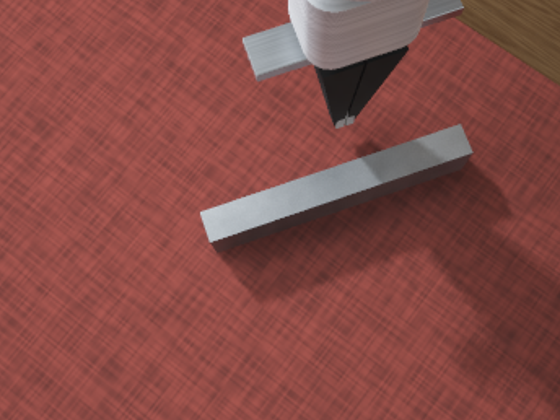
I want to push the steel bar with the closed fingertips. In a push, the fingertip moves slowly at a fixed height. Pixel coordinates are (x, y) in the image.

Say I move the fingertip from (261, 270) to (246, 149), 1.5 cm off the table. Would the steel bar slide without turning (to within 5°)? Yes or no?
No
